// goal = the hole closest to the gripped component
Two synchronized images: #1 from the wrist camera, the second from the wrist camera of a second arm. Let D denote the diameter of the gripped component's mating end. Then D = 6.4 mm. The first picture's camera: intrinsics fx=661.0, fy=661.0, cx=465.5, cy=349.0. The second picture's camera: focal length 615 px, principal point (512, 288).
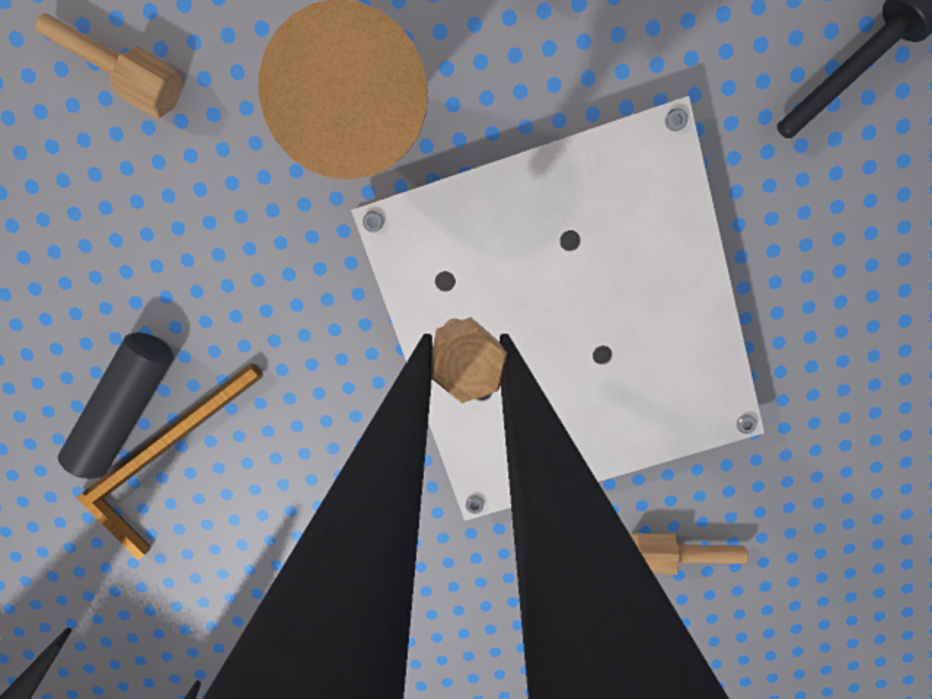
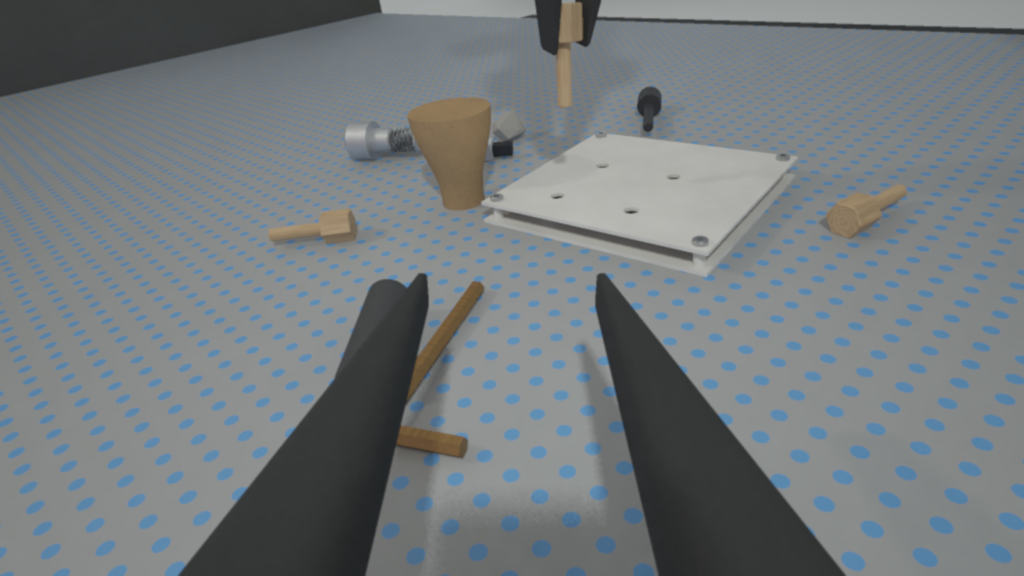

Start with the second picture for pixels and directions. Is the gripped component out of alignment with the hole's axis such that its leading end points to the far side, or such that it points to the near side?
near side
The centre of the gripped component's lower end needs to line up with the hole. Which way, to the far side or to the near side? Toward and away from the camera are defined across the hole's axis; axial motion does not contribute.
far side
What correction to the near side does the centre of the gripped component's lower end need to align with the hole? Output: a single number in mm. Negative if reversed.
-2.4
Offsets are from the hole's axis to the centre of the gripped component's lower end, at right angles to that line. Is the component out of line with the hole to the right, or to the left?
right
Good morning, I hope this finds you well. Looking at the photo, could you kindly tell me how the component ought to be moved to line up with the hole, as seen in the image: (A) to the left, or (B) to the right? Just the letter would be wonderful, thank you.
A
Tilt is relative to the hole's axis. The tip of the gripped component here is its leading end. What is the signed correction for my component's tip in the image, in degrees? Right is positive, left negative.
2°
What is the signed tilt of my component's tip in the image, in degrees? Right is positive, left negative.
-2°
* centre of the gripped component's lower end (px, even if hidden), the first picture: (454, 329)
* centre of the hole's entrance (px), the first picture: (445, 281)
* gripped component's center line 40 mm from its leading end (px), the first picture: (469, 364)
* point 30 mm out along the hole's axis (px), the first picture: (441, 298)
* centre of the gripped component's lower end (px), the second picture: (564, 107)
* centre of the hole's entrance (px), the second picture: (557, 195)
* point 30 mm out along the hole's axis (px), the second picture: (552, 135)
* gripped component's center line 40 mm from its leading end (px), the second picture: (562, 8)
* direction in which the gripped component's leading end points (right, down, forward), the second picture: [0.06, 0.90, 0.44]
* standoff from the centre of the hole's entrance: 43.1 mm
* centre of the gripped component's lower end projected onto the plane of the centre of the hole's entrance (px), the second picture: (570, 196)
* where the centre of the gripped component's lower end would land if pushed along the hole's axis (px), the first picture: (456, 298)
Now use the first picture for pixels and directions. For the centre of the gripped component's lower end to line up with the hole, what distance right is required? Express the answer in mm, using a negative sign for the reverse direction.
-3.8
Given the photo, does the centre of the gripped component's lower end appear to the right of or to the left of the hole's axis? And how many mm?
right, 3.8 mm
